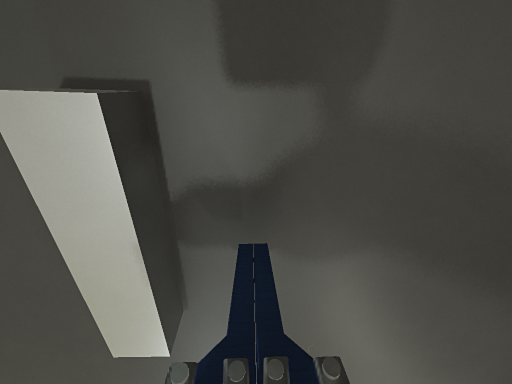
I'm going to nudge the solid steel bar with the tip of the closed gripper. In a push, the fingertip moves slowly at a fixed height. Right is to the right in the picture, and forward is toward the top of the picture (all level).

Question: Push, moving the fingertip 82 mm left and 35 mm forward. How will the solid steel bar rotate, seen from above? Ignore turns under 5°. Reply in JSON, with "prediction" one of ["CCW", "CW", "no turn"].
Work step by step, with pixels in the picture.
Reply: The push goes from [253, 258] to [65, 202].
In the picture, it goes mostly left.
The center of mass is at [125, 247].
The push's line passes above the center of mass.
Pushing left, above the center of mass, turns it counterclockwise.
Answer: {"prediction": "CCW"}
